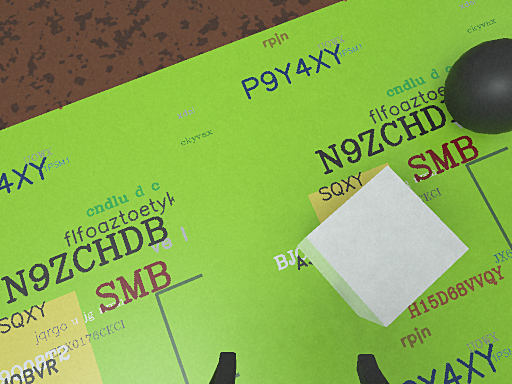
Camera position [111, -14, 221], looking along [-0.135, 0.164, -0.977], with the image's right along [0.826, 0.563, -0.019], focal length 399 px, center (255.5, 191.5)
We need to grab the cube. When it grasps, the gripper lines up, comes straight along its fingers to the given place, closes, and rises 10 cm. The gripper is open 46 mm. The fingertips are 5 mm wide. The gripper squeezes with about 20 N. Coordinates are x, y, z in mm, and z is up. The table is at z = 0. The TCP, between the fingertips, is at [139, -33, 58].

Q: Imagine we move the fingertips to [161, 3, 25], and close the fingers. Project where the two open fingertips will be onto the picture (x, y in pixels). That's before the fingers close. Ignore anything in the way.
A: [322, 307] and [420, 308]

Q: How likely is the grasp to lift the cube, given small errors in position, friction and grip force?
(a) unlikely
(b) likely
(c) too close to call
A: a
